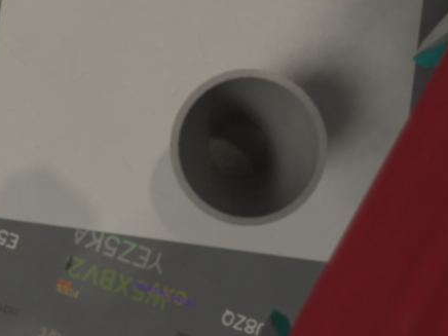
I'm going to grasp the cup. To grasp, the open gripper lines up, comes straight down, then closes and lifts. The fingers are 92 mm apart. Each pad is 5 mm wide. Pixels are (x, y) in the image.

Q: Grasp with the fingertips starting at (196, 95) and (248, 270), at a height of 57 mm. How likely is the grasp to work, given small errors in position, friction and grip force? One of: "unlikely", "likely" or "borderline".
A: borderline
